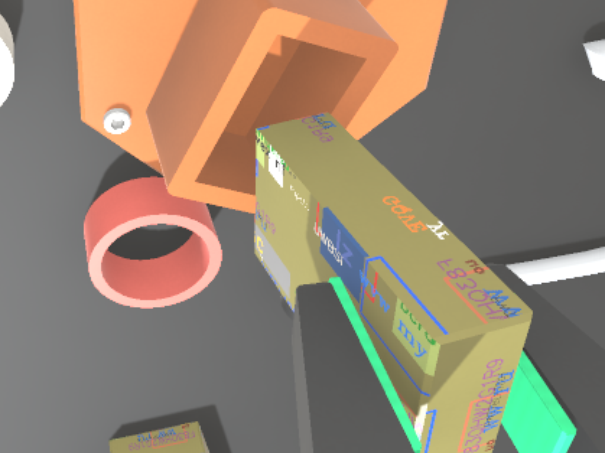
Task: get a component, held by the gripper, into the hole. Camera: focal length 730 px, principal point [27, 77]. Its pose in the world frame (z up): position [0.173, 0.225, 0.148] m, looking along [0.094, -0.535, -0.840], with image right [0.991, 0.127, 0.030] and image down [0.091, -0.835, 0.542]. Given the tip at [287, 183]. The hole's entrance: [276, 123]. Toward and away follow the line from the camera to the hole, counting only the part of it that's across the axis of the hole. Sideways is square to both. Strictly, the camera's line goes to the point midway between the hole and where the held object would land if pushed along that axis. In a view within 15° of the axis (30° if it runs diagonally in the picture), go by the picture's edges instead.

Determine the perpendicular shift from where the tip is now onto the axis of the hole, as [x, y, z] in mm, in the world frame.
[-4.5, 11.3, 0.0]

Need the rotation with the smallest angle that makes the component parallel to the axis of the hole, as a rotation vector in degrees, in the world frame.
[5, -8, 0]

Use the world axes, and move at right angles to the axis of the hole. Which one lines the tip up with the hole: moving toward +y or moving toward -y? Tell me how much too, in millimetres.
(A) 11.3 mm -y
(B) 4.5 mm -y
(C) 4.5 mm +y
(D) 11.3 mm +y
D

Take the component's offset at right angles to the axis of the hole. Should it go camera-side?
Yes.

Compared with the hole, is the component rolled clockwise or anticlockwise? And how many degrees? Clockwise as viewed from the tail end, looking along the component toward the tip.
Anticlockwise, 25 degrees

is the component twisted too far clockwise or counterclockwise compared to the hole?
counterclockwise

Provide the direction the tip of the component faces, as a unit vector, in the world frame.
[-0.14, -0.08, -0.99]

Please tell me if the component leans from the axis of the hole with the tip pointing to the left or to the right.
Left

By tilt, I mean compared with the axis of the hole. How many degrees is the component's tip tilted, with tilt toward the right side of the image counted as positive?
-9°

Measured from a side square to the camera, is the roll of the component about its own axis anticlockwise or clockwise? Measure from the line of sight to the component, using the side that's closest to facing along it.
Clockwise
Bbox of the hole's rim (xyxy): [194, 34, 367, 200]
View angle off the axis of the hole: 41 degrees
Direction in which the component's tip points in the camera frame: [-0.18, -0.48, 0.86]
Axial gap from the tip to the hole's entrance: 4.6 mm
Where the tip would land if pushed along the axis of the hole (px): [280, 168]
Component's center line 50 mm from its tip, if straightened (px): [400, 412]
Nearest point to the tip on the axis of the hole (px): [283, 137]
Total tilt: 9 degrees
